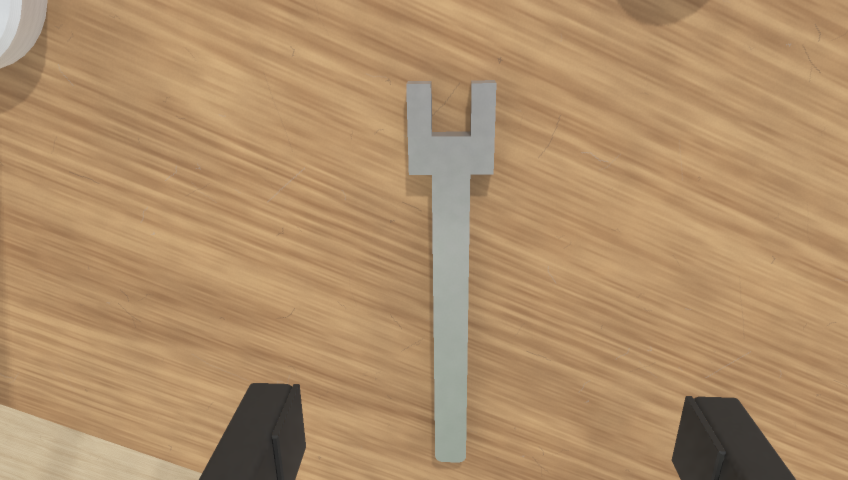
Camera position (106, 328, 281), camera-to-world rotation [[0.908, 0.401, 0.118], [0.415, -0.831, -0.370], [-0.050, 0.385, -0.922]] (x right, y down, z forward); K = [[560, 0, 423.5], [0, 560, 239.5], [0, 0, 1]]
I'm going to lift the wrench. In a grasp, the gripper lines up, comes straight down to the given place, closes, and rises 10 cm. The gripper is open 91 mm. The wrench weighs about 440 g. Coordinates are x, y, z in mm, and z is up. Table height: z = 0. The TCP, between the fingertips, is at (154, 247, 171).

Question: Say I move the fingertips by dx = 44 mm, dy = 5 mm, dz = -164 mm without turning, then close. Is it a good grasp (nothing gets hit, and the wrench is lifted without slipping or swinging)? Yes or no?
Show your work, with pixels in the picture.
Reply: Open fingertips: (462, 228) and (638, 231)
Their height above the table: 7 mm
Way in: a finger hits the wrench at (438, 244).
Answer: No

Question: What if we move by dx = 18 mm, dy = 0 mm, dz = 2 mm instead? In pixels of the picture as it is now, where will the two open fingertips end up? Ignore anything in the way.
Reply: (368, 447) and (744, 461)

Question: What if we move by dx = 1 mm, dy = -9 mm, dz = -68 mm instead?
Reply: (342, 309) and (593, 315)

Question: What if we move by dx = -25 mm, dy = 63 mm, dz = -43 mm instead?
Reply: (334, 109) and (676, 112)

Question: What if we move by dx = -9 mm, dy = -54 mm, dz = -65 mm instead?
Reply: (277, 394) and (513, 401)

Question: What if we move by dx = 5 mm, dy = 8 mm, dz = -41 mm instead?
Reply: (359, 314) and (656, 321)

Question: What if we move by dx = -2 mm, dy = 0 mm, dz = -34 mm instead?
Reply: (325, 337) and (629, 345)
